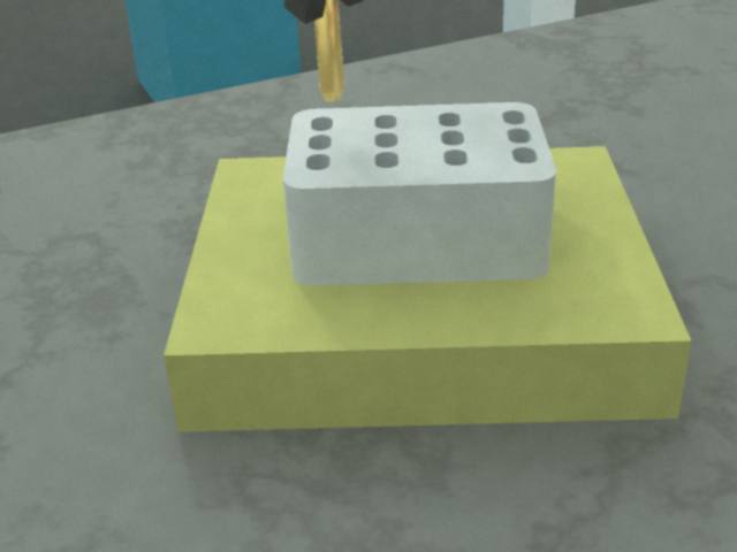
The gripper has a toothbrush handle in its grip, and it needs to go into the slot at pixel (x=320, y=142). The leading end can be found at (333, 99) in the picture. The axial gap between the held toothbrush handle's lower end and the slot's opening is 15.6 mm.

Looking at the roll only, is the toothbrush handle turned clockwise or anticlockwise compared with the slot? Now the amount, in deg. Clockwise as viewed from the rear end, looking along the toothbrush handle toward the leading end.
Clockwise, 14.7°
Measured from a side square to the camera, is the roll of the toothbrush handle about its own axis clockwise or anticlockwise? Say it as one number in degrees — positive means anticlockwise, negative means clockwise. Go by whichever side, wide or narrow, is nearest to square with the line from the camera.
-18.2
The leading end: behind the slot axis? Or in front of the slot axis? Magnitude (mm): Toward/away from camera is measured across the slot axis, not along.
Behind, 3.9 mm
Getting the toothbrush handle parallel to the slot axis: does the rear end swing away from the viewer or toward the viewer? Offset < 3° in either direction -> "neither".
Toward
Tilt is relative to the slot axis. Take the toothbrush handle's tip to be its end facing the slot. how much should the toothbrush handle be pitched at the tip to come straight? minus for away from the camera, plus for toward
-10.0°
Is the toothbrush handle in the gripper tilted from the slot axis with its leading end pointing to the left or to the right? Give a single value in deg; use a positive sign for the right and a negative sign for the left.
0.9
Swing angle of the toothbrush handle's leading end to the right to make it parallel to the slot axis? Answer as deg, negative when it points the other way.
-0.9
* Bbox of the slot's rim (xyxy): [308, 134, 331, 149]
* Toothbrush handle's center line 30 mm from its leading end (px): (326, 18)
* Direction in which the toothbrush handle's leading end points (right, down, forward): [0.06, 0.92, 0.39]
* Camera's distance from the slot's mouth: 39.3 cm
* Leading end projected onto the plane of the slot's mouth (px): (335, 137)
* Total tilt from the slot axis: 10.1°
